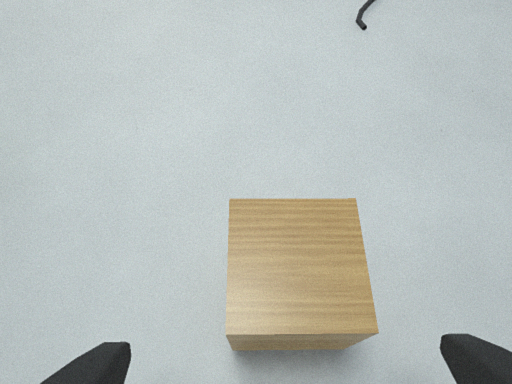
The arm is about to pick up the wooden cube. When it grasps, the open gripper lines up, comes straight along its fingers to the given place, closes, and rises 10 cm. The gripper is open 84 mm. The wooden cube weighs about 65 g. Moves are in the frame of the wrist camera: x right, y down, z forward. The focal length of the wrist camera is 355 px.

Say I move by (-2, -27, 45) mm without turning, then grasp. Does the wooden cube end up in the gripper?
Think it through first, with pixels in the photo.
Open fingertips: (166, 230) and (376, 226)
Their height above the table: 35 mm
Way in: clear.
The fingers overlap it by 21 mm from their tips.
Width at the pads: 47 mm
Once gripped, the pads press on it head-on.
Weight: about 65 g
Center of mass: (290, 279)
The pads can hold that.
Answer: Yes.
